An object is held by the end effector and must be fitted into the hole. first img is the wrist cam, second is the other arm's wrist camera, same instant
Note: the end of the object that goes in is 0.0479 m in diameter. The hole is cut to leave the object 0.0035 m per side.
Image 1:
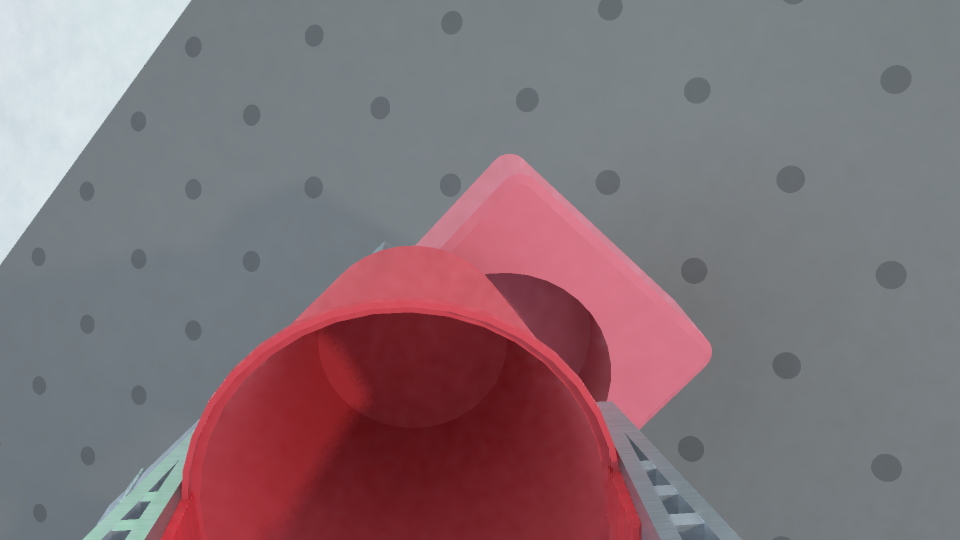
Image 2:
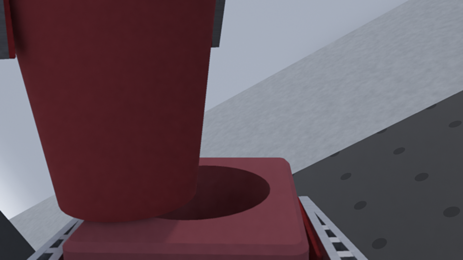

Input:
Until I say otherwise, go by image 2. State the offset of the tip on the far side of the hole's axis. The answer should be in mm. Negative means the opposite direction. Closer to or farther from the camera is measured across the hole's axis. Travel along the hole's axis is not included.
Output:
-1
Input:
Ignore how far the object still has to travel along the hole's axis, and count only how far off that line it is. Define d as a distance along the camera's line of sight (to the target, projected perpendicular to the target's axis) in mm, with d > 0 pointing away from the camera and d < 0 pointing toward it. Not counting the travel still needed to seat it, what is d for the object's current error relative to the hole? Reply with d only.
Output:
-1
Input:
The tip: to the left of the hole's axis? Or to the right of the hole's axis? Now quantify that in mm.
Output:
Left, 24 mm
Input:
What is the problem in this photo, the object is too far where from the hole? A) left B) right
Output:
A
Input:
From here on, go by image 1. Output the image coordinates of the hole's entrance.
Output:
(501, 378)
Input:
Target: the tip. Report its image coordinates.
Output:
(413, 340)
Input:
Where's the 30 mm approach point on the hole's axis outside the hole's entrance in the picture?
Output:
(512, 433)
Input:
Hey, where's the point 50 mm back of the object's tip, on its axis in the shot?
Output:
(408, 434)
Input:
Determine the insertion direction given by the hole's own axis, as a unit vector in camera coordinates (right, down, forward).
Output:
[-0.05, -0.28, 0.96]
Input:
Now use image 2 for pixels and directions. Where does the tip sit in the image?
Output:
(129, 193)
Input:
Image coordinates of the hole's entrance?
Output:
(196, 188)
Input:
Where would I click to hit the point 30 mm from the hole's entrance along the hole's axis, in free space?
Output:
(193, 109)
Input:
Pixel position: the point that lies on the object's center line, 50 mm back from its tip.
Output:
(118, 52)
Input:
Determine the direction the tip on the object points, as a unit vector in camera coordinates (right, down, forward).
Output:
[0.02, 0.97, 0.23]
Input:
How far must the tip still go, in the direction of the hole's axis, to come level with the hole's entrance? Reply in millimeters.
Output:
1 mm
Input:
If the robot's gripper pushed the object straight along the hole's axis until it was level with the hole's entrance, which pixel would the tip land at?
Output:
(129, 194)
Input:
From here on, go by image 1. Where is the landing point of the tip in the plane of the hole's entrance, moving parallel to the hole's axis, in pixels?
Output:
(413, 339)
